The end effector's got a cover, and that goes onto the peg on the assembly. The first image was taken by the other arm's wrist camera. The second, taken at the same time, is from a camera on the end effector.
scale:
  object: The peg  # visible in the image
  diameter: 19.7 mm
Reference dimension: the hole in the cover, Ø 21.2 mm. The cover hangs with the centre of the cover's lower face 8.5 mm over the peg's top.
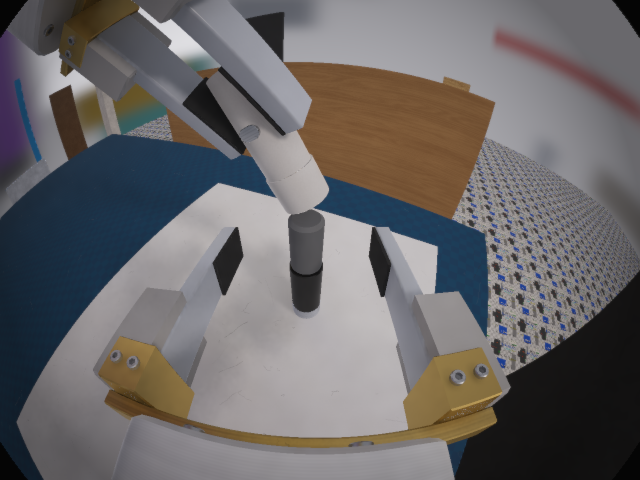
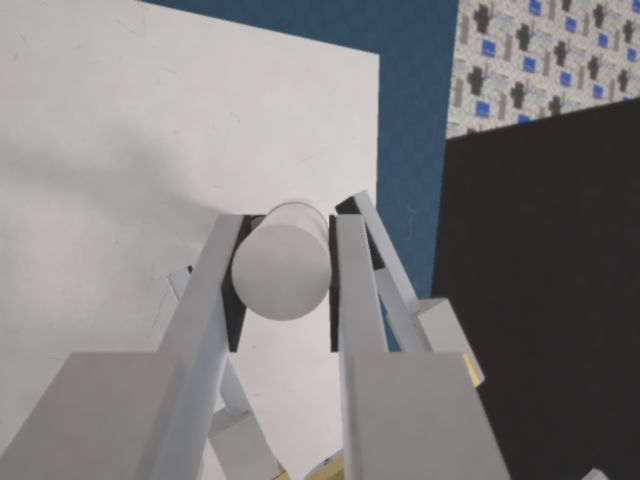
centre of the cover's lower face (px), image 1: (306, 198)
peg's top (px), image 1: (306, 217)
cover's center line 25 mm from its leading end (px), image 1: (282, 157)
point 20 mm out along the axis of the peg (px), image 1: (306, 184)
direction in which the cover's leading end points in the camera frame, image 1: [0.42, 0.69, 0.58]
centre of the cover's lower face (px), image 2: (297, 229)
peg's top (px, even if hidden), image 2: (293, 239)
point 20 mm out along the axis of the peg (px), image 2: (314, 242)
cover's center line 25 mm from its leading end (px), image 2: (293, 239)
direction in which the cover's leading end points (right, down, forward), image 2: [0.00, -0.17, 0.99]
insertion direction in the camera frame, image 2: [-0.46, -0.05, 0.89]
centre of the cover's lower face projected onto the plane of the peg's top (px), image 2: (288, 228)
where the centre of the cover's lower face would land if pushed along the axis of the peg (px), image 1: (306, 211)

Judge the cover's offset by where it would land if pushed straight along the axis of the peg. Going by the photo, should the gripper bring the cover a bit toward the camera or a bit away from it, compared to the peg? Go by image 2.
A bit away from the camera, 2.6 mm.

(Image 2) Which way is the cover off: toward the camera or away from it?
Toward the camera, 2.6 mm.

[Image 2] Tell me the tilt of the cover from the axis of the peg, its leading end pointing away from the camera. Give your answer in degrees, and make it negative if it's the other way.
27

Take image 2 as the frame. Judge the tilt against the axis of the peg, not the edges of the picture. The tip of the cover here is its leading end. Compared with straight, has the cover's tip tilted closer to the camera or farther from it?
Farther from the camera.

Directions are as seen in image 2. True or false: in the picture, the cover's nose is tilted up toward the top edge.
True

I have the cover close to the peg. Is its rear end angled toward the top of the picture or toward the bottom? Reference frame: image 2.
Bottom

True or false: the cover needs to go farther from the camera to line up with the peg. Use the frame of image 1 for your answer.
False

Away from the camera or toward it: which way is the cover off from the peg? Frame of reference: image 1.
away
